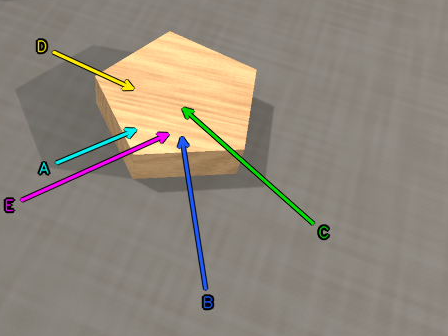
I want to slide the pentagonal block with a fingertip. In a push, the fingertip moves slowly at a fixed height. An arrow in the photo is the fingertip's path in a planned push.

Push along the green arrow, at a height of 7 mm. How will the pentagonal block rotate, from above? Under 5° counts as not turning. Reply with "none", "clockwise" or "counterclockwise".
none
